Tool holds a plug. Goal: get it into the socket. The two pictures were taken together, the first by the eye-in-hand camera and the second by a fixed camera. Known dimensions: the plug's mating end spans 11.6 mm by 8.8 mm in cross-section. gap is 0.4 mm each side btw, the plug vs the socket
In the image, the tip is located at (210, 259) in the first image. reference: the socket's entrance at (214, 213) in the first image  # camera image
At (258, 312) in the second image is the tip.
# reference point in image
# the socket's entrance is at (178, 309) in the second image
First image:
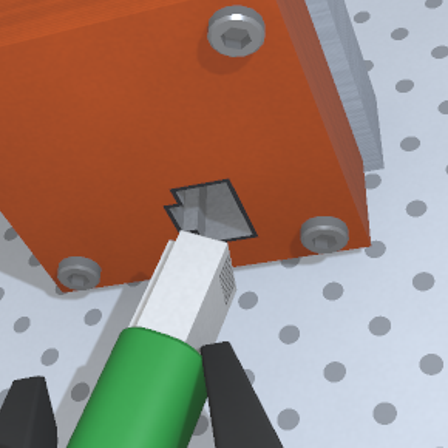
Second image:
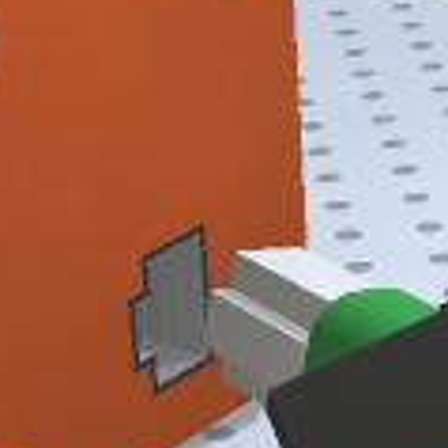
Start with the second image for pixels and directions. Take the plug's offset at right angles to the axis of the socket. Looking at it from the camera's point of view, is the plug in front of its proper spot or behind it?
front
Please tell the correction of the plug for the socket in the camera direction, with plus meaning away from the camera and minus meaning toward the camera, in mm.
+1 mm
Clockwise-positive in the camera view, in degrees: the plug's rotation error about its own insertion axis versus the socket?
12°
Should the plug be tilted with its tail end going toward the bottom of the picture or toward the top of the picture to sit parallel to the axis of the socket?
up
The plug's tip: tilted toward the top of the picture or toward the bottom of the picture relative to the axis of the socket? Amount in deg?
up, 9°
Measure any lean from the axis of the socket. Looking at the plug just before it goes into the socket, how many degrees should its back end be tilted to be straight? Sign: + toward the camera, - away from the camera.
-18°
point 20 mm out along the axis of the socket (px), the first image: (210, 338)
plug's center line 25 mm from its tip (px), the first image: (135, 429)
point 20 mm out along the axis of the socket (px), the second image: (361, 359)
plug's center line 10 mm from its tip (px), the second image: (323, 348)
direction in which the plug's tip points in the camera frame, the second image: [-0.42, -0.32, 0.85]
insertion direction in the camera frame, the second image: [-0.70, -0.23, 0.68]
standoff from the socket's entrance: 9 mm
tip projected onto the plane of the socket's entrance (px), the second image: (178, 291)
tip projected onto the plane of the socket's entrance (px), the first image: (212, 205)
